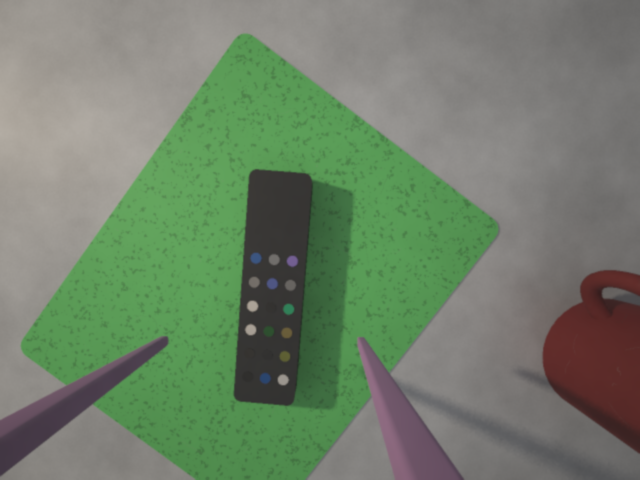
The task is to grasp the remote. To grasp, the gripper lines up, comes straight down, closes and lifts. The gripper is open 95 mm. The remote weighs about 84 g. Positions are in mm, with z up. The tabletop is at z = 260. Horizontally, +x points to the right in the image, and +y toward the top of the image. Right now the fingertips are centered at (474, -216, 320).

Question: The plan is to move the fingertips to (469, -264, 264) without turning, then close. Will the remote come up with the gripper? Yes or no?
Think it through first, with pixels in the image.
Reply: Open fingertips: (208, 373) and (340, 374)
Their height above the table: 4 mm
Way in: clear.
The fingers overlap it by 13 mm from their tips.
Width at the pads: 41 mm
Once gripped, the pads press on it head-on.
Weight: about 84 g
Center of mass: (274, 286), 64 mm horizontally from the middle of where it's gripped
The pads can hold that.
Answer: Yes
